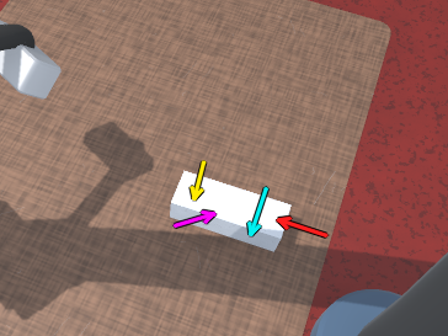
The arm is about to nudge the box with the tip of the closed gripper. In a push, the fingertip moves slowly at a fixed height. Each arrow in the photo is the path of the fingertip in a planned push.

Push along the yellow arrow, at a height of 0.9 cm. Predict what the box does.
It slides, and turns counterclockwise by about 25° (seen from above).
